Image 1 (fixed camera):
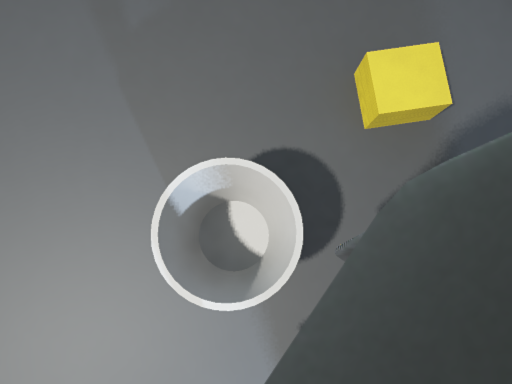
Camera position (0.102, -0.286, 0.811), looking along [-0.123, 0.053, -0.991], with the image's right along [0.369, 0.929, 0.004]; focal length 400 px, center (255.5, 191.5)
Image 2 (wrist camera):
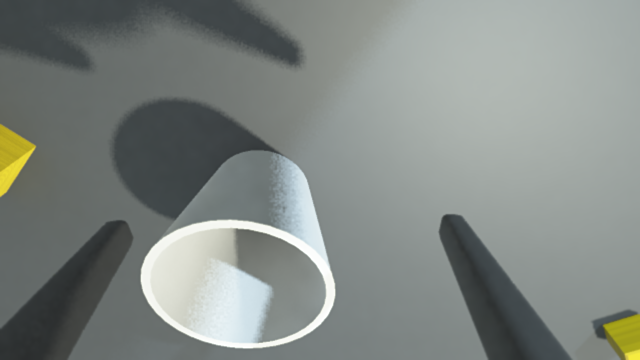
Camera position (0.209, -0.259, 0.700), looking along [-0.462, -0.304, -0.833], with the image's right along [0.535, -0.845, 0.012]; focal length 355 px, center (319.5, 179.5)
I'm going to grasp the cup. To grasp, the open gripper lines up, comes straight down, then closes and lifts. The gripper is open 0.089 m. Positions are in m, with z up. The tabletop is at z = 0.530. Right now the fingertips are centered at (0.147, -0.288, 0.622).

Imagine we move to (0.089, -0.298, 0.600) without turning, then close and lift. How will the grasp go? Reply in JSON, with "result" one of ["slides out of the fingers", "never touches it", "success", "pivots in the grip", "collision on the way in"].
{"result": "success"}
